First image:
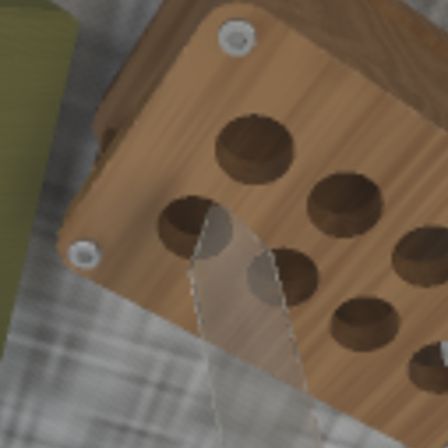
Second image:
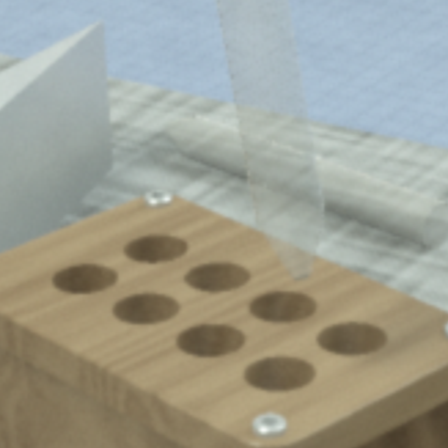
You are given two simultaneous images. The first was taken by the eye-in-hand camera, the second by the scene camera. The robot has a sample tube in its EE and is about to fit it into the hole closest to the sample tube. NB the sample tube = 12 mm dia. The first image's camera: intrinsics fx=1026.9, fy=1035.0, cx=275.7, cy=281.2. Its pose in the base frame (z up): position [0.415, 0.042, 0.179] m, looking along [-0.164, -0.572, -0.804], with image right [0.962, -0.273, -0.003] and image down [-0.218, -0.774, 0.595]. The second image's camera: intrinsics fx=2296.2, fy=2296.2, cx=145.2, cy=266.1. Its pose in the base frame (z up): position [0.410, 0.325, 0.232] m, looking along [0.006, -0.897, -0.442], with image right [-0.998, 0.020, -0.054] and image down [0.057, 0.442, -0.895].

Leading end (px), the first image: [218, 211]
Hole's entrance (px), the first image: [254, 150]
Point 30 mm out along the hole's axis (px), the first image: [250, 257]
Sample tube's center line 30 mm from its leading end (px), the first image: [256, 379]
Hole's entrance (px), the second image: [279, 373]
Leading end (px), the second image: [301, 277]
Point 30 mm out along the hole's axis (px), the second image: [274, 223]
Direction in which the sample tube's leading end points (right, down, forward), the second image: [0.18, 0.97, 0.17]
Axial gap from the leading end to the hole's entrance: 20.5 mm
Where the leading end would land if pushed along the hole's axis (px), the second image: [304, 380]
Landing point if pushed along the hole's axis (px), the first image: [224, 142]
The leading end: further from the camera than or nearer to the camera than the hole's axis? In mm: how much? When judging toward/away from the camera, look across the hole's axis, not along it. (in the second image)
Nearer, 2.5 mm
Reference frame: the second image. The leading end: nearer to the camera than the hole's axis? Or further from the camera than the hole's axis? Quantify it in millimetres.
Nearer, 2.5 mm
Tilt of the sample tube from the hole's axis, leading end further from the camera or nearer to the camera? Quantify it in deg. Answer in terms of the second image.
Nearer, 16 degrees
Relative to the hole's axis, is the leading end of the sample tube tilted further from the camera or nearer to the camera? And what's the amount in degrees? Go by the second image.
Nearer, 16 degrees
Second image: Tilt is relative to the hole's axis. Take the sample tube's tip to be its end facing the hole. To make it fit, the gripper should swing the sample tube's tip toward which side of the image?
Left
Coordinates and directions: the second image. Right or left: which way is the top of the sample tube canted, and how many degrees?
Left, 8 degrees
